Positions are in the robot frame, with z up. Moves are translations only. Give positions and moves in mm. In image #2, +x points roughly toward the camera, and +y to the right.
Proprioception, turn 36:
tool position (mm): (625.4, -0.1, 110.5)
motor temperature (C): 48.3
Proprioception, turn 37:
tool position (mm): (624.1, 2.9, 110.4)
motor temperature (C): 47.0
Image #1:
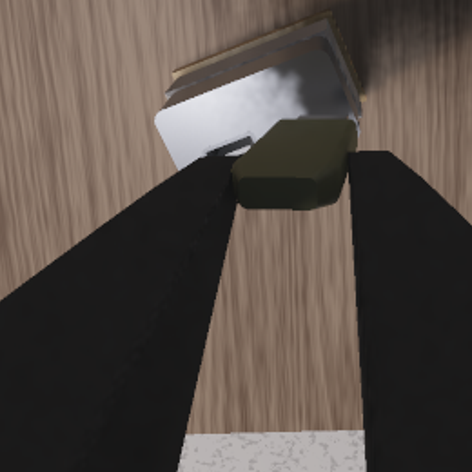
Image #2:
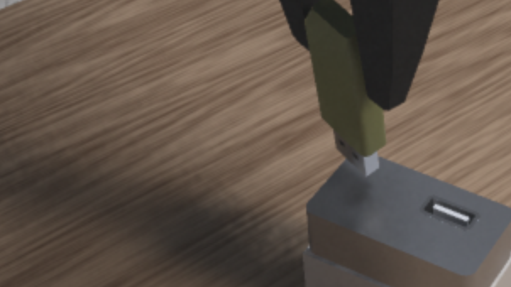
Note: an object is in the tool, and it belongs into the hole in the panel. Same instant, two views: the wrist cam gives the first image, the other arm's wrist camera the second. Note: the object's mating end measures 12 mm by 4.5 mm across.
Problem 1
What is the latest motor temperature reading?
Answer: 47.0 C

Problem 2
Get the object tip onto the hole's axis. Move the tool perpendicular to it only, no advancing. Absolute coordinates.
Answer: (634.2, 26.7, 110.4)
